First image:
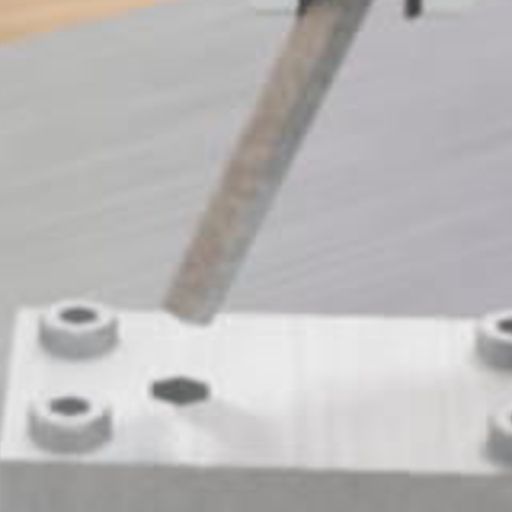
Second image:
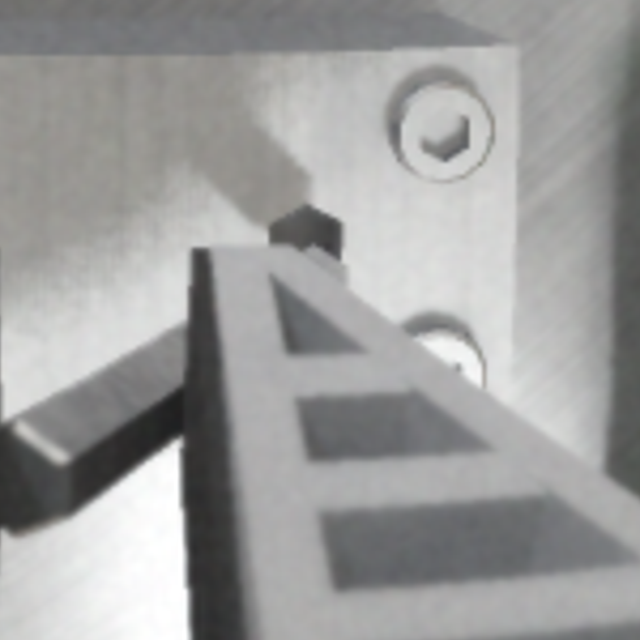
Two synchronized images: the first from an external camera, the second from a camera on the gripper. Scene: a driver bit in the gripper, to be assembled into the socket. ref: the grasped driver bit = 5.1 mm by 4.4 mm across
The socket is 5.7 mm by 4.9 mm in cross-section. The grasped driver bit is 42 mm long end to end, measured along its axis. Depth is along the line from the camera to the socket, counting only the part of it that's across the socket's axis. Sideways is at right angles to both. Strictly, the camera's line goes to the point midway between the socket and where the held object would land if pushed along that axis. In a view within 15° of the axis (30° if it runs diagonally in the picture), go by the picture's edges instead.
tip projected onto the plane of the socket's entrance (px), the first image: (184, 386)
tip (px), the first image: (184, 311)
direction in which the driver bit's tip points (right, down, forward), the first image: [-0.35, 0.86, 0.38]
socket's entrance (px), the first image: (180, 390)
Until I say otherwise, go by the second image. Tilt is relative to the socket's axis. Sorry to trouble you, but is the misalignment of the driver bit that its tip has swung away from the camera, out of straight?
Yes
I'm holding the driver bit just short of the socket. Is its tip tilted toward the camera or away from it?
Away from the camera.
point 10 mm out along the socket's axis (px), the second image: (327, 282)
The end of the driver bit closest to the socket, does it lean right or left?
It leans right.
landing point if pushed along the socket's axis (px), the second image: (299, 256)
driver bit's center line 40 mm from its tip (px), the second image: (37, 467)
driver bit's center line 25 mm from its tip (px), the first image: (307, 63)
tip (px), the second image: (313, 282)
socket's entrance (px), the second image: (305, 243)
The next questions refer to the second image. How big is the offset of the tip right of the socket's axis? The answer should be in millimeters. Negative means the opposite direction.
-0.7
